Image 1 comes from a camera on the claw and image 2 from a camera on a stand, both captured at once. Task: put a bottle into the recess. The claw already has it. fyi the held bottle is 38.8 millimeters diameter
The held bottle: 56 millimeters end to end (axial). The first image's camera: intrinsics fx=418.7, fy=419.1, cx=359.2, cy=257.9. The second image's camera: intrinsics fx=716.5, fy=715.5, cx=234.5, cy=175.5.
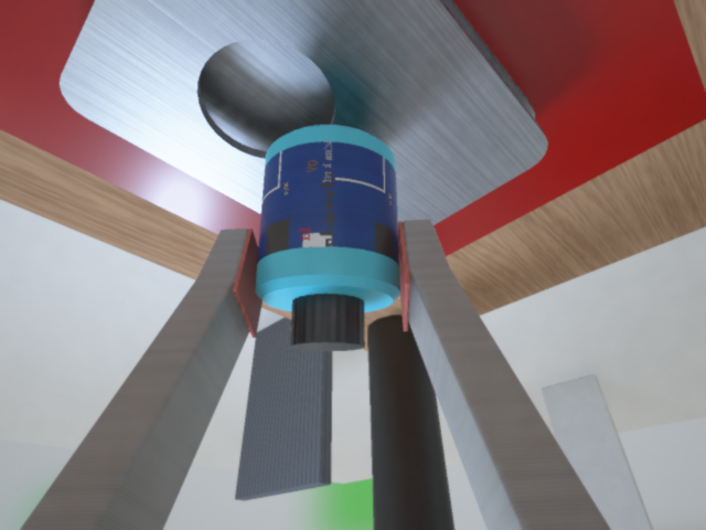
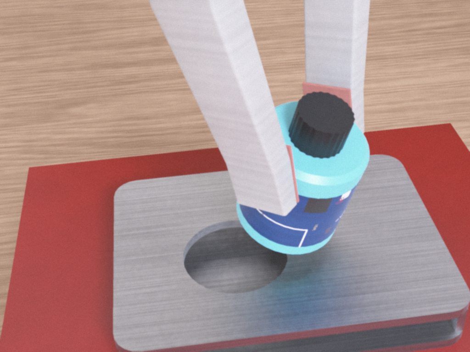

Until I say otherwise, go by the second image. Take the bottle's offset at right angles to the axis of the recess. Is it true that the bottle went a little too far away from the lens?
Yes
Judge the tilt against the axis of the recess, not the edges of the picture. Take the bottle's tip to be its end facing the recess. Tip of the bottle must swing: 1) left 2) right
2
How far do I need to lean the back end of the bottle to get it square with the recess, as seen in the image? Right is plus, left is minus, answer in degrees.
-13°
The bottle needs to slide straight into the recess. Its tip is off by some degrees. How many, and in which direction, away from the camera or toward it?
12 degrees, away from the camera.
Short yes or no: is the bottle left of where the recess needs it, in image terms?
No
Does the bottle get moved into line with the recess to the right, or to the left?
left
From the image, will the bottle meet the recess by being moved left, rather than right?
Yes
